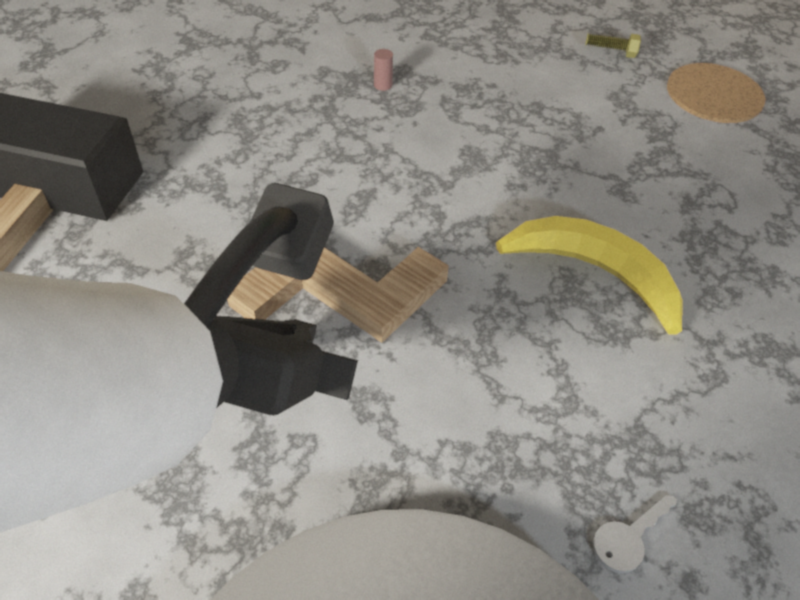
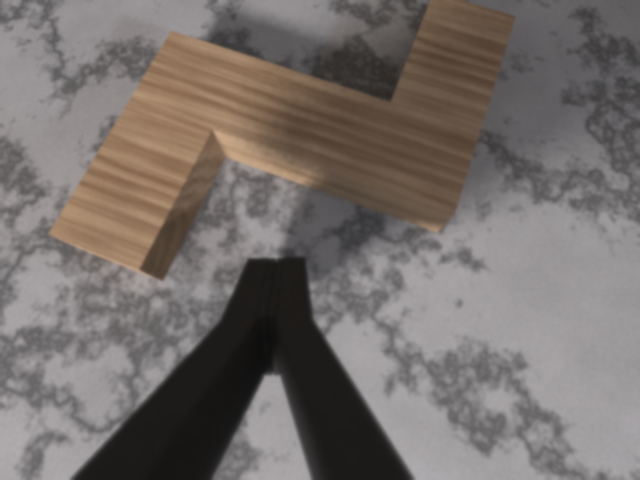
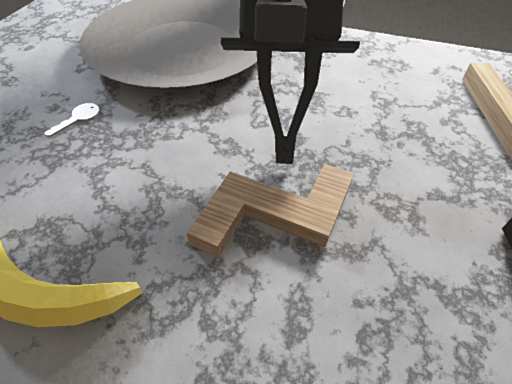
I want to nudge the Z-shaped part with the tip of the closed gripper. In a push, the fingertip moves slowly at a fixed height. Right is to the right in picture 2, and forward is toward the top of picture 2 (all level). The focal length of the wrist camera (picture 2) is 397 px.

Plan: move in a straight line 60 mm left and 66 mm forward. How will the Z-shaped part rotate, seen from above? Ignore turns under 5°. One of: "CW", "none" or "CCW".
CW

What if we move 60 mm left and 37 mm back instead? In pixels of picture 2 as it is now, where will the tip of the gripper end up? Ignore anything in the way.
(26, 437)

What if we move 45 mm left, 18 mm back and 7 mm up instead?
(84, 354)
